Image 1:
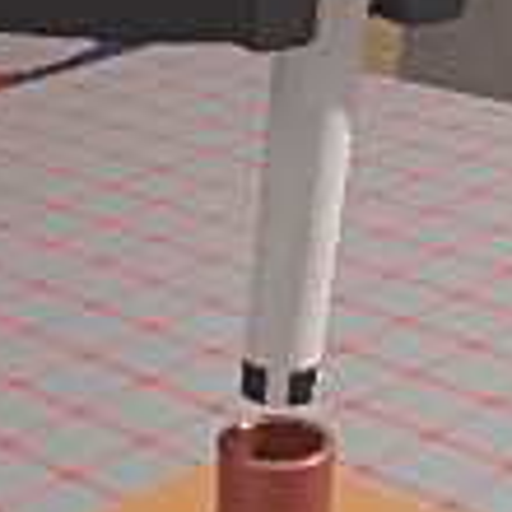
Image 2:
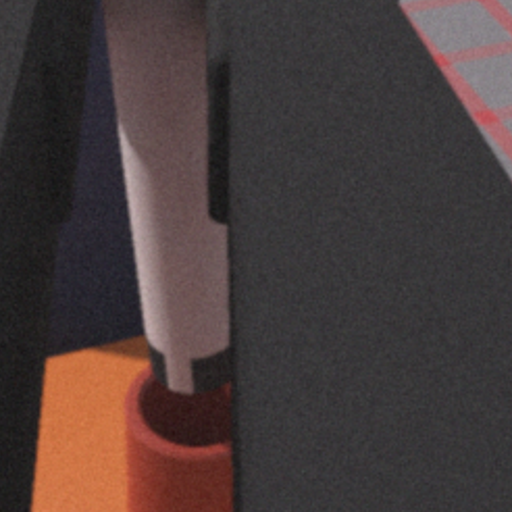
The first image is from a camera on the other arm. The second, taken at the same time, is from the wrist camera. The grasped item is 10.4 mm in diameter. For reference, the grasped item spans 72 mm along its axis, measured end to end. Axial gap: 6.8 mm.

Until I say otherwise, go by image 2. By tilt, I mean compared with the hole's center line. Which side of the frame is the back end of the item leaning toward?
Left

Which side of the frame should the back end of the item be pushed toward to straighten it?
Right

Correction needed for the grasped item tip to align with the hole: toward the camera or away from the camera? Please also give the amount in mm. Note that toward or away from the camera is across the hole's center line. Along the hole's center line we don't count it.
away, 0.3 mm

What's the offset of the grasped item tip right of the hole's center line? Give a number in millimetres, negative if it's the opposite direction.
0.0

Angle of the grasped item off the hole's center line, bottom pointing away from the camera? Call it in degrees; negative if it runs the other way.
0
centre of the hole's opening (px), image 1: (276, 438)
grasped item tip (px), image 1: (277, 391)
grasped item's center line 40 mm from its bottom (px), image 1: (315, 70)
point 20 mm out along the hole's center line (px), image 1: (282, 296)
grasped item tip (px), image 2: (196, 358)
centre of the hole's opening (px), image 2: (197, 401)
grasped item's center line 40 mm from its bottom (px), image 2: (162, 56)
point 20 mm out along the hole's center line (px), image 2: (197, 264)
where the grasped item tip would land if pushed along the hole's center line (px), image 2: (196, 403)
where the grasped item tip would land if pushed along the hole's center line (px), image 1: (275, 437)
